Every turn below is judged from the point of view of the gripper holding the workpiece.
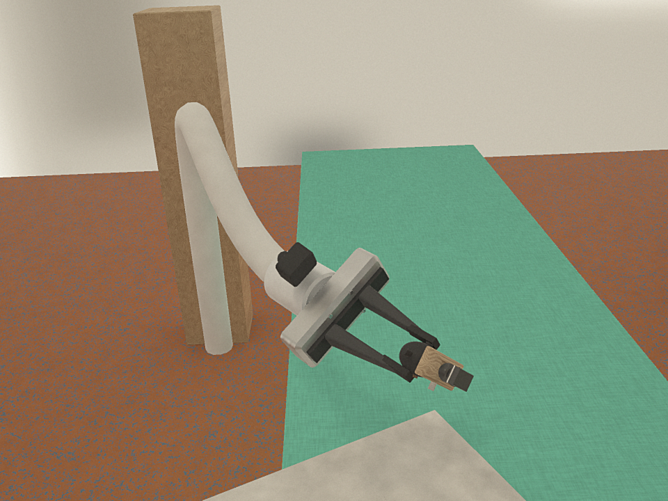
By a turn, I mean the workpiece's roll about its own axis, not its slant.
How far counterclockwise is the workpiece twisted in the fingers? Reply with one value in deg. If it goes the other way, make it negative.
-17.1
